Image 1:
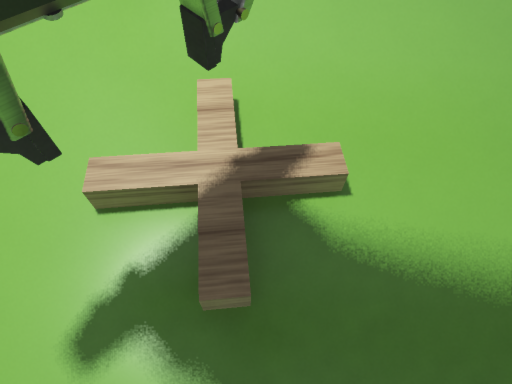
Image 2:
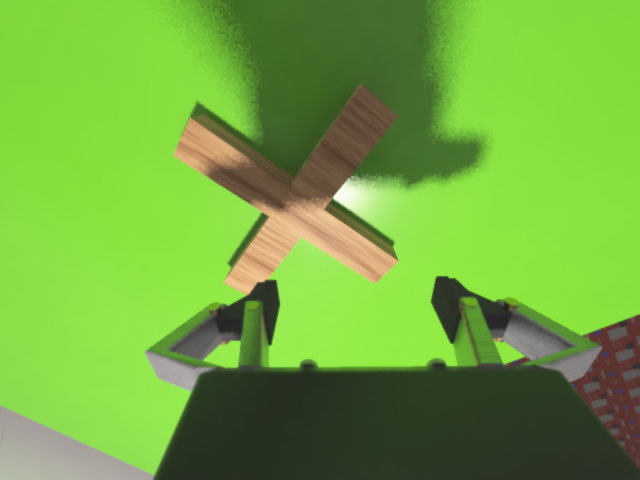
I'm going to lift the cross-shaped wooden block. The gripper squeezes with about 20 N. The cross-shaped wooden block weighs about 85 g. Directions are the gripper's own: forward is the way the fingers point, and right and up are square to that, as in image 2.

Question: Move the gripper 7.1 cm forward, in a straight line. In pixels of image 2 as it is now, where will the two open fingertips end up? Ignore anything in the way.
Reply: (294, 223) and (397, 221)

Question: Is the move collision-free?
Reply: No.

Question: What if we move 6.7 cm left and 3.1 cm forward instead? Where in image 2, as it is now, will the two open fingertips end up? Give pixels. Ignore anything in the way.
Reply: (169, 257) and (290, 254)

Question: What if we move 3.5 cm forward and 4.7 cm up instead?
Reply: (278, 168) and (423, 163)
